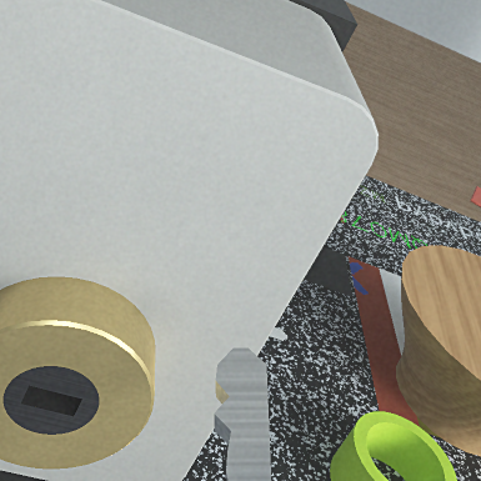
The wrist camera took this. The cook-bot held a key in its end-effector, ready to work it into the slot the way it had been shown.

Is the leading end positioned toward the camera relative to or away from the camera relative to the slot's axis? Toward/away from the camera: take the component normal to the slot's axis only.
toward

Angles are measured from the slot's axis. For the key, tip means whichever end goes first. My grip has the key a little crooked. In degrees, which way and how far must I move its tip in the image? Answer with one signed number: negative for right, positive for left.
4.5°

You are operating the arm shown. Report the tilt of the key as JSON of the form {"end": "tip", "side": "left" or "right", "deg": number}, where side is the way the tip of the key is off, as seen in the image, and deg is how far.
{"end": "tip", "side": "right", "deg": 4.5}

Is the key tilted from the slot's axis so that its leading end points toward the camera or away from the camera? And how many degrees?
away, 1.2°

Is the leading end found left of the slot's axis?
no

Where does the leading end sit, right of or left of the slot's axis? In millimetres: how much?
right, 24 mm

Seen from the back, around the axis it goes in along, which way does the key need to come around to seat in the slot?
Clockwise

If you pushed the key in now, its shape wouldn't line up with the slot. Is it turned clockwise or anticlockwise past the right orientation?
It's turned anticlockwise past it.
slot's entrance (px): [51, 401]
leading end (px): [240, 356]
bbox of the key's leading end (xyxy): [232, 348, 248, 364]
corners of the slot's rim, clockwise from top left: [29, 385], [82, 398], [73, 416], [20, 403]
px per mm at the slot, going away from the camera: 5.5
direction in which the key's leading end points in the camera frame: [-0.02, -0.44, 0.90]
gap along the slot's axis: 2 mm
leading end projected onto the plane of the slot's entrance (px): [239, 345]
